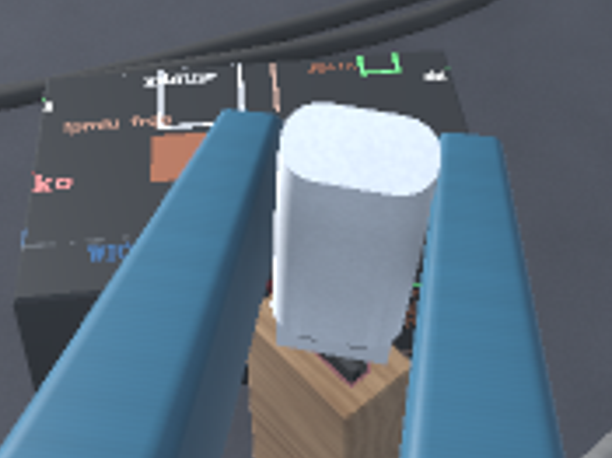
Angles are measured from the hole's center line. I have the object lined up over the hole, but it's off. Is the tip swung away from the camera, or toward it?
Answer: Away from the camera.

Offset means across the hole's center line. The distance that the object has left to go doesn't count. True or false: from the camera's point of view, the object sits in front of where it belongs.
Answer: True

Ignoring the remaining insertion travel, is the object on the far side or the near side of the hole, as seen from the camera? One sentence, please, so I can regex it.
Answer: It is on the near side.

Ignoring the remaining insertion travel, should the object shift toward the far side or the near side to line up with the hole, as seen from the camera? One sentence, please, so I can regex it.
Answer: It should shift toward the far side.

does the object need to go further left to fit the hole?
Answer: yes

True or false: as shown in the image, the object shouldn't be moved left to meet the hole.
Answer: False

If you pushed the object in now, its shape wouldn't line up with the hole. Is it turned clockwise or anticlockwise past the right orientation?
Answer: It's turned anticlockwise past it.

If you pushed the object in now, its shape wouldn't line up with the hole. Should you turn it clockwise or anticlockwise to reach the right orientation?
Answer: Turn it clockwise.

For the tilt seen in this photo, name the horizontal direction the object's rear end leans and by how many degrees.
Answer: Right, 3°

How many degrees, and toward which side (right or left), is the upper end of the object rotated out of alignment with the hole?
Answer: 3° to the right
